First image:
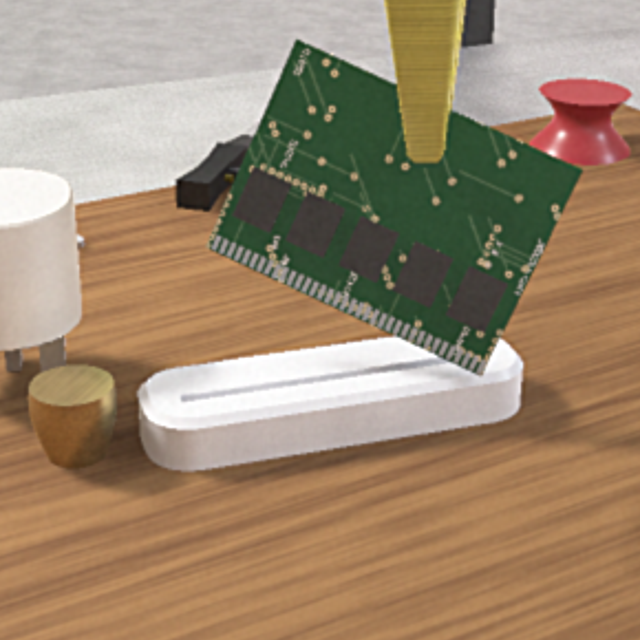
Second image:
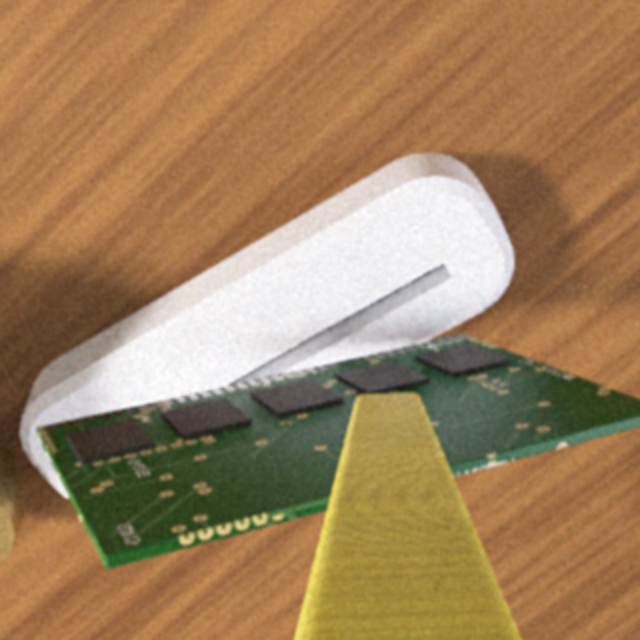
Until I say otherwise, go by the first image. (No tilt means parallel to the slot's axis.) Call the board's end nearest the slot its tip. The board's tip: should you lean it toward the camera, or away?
away
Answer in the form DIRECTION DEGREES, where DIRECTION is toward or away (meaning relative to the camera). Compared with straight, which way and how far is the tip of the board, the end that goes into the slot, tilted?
toward 14.1
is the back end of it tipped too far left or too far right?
right
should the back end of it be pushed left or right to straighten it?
left
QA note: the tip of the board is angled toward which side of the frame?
Left
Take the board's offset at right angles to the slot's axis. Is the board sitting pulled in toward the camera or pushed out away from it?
Pushed out away from the camera, 7.1 mm.
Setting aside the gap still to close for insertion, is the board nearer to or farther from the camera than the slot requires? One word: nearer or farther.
farther
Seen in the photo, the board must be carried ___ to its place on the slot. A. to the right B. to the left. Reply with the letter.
B
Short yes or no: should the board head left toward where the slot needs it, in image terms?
Yes
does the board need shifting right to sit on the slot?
no
